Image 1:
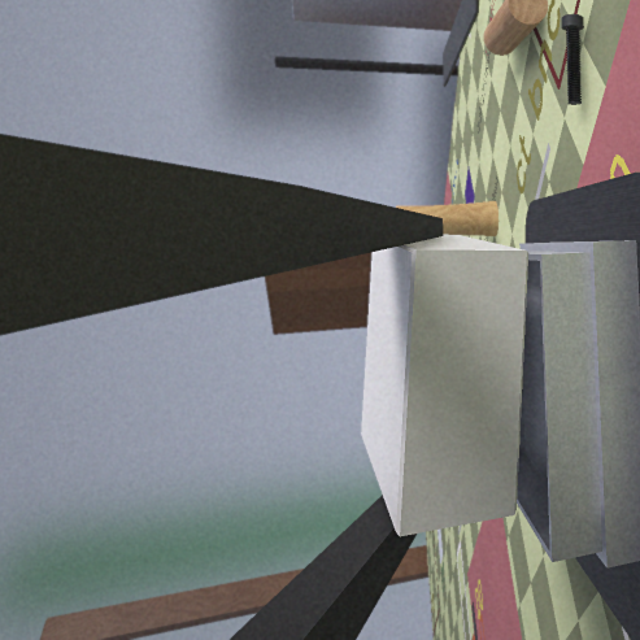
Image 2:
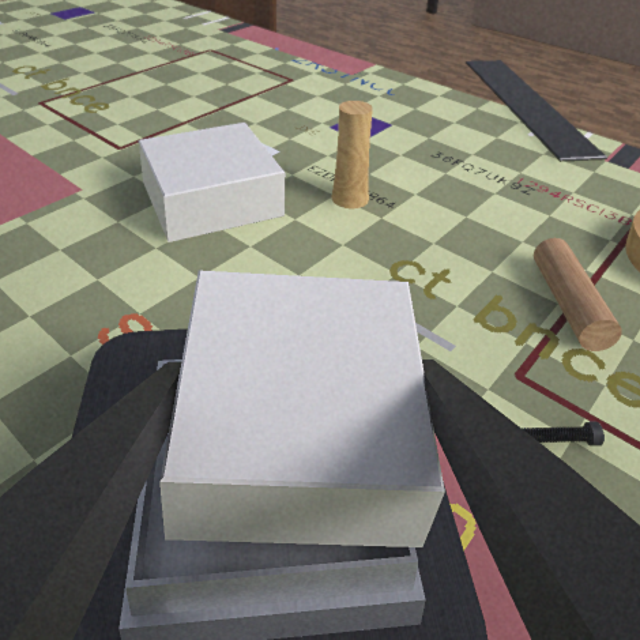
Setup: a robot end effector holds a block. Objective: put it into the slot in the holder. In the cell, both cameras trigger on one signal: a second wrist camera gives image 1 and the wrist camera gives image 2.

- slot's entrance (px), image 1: (512, 375)
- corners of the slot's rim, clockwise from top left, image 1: (487, 256), (540, 260), (550, 552), (492, 459)
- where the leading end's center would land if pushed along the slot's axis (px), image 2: (296, 445)
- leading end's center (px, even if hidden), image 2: (296, 426)

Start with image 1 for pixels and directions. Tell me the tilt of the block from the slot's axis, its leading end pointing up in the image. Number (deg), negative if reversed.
-2
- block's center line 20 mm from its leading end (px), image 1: (393, 356)
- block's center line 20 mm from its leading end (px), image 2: (303, 370)
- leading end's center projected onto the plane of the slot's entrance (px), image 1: (512, 348)

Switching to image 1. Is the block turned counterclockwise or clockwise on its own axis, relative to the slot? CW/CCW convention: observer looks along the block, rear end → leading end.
clockwise

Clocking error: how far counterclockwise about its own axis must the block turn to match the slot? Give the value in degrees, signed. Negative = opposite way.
5
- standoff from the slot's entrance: 6 mm
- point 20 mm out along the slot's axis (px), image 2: (268, 384)

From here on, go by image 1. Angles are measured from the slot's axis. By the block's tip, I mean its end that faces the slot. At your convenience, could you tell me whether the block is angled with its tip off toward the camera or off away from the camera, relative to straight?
Away

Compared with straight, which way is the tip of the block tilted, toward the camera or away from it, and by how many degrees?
Away from the camera, 8°
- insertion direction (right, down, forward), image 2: [-0.03, 0.88, 0.48]

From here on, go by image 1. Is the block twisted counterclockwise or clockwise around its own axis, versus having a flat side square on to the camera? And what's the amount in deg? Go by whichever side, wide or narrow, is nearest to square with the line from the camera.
clockwise, 14°
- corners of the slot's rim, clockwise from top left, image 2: (162, 364), (365, 352), (410, 556), (133, 580)
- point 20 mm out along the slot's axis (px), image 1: (423, 385)
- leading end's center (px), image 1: (484, 351)
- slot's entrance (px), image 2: (269, 446)
